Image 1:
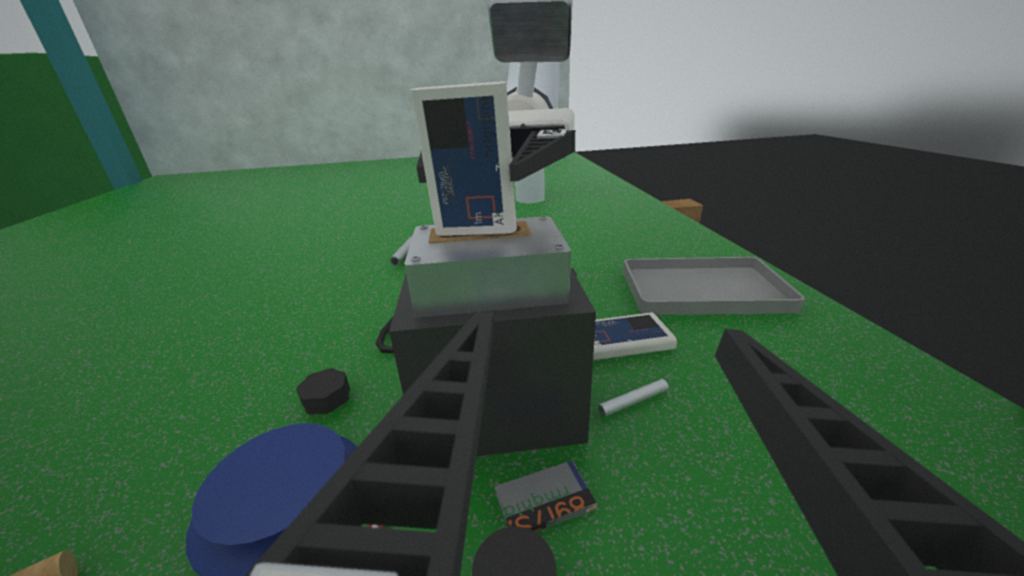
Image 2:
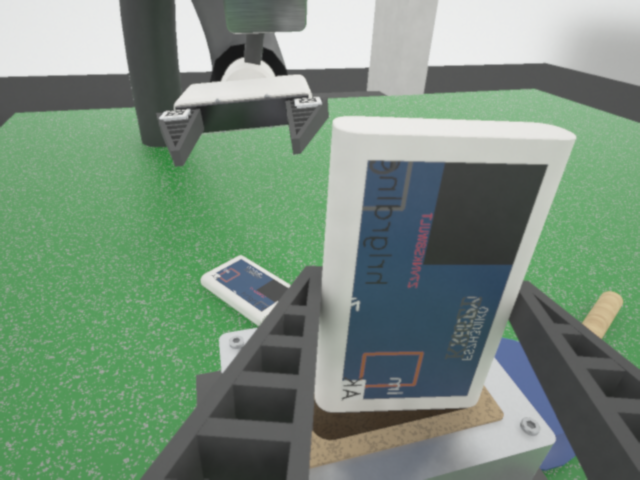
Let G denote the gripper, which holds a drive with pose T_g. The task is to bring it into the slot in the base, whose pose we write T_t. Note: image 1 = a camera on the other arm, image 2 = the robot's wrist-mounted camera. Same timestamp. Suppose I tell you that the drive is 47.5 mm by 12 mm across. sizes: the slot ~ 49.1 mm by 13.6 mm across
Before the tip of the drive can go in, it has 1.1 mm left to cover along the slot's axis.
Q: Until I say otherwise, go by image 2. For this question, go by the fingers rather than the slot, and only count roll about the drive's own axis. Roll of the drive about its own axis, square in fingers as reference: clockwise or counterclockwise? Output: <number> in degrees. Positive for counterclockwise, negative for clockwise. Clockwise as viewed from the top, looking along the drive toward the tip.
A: 7
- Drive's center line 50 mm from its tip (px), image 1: x=465, y=142
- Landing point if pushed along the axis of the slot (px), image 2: x=395, y=394

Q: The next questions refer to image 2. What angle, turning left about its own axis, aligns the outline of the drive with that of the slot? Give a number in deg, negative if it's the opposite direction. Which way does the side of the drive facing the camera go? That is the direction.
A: -10

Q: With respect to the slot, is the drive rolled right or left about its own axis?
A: Left
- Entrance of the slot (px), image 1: x=479, y=230

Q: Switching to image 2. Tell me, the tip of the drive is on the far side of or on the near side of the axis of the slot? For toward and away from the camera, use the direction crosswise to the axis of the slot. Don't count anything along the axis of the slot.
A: Far side

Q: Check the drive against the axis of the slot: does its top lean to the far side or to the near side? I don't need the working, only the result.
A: Far side

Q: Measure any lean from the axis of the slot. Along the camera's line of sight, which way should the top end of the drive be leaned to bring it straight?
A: Toward the camera
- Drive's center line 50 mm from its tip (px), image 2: x=428, y=244
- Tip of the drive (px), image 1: x=476, y=230
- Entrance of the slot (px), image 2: x=392, y=402
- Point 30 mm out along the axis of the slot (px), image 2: x=408, y=326
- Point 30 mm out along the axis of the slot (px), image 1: x=475, y=180
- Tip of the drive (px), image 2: x=396, y=392
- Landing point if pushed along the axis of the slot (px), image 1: x=476, y=232
